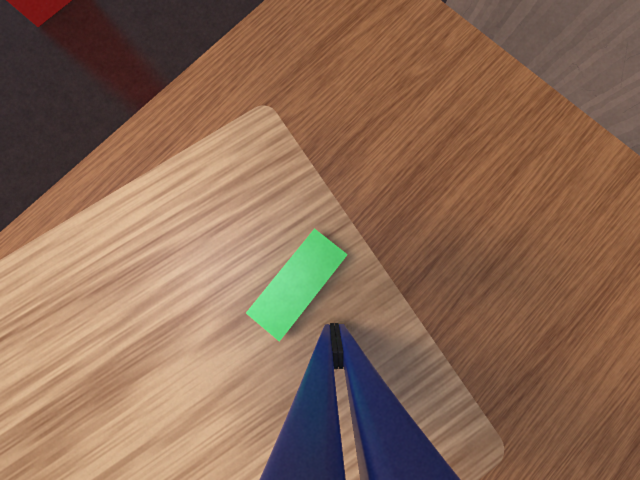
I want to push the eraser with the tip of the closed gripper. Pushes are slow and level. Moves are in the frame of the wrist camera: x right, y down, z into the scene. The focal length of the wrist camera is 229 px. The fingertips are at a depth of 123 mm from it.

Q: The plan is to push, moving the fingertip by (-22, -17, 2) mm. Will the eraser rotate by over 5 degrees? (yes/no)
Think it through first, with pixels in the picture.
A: The push goes from (334, 330) to (293, 296).
In the picture, it goes mostly left.
The center of mass is at (298, 282).
The push's line passes below the center of mass.
Pushing left, below the center of mass, turns it clockwise.
Answer: yes

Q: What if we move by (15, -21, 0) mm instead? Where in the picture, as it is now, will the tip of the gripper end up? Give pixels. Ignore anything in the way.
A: (362, 291)

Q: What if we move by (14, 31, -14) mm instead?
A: (366, 407)

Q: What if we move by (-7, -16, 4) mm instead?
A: (320, 297)
